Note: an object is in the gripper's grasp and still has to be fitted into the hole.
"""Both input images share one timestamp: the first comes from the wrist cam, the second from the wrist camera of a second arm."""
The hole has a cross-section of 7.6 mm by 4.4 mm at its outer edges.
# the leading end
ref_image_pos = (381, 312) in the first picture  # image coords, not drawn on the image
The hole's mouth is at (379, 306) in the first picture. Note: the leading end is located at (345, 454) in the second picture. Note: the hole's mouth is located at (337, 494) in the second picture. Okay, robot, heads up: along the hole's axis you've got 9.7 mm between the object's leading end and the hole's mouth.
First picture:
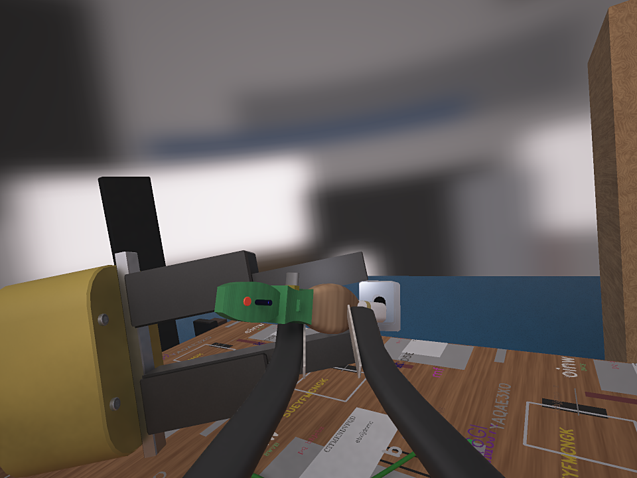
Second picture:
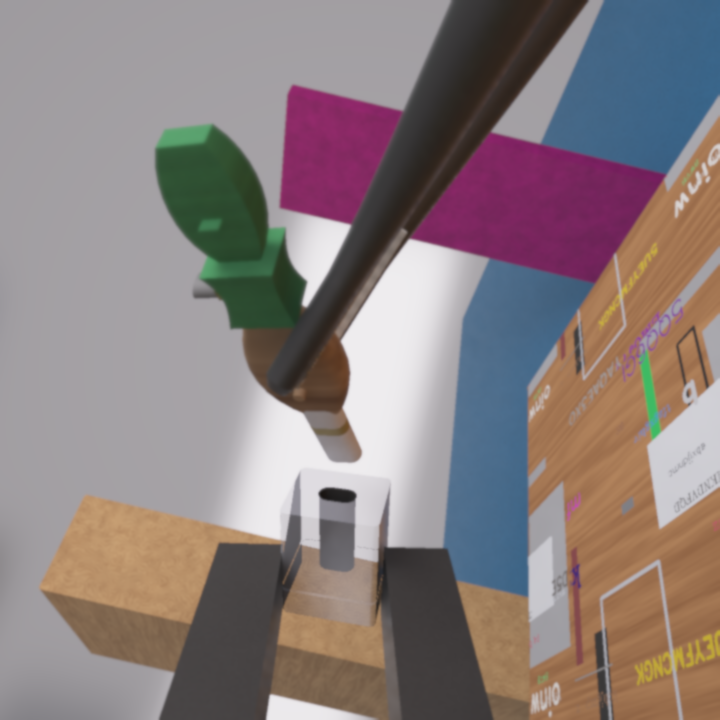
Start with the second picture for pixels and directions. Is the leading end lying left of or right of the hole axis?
right
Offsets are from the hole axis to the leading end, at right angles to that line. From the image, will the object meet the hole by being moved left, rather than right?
Yes
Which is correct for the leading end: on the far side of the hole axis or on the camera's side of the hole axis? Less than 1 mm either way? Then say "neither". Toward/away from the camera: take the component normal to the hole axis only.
neither
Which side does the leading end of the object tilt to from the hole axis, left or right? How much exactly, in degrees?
right, 14°
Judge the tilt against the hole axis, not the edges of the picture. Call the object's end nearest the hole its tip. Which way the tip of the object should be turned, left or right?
It should be turned to the left.
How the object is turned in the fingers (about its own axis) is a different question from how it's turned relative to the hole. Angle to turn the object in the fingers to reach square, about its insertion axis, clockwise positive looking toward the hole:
-5°
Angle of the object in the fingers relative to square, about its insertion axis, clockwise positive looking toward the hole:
+5°
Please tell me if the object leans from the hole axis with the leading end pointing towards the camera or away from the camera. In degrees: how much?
away, 32°
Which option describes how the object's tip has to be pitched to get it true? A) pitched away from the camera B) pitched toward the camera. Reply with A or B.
B
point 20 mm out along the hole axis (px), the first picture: (383, 312)
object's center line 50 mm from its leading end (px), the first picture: (290, 305)
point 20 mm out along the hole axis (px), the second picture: (338, 406)
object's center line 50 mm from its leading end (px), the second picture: (258, 283)
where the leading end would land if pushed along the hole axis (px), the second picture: (344, 495)
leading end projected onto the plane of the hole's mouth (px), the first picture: (380, 309)
